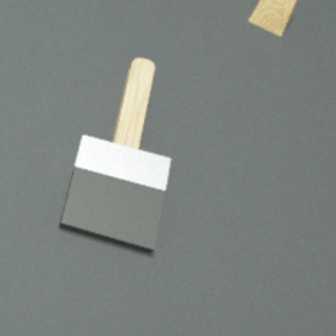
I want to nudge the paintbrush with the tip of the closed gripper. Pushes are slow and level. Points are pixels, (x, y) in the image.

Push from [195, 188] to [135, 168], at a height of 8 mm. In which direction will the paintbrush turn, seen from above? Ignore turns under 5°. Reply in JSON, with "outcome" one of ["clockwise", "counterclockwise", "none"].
{"outcome": "none"}
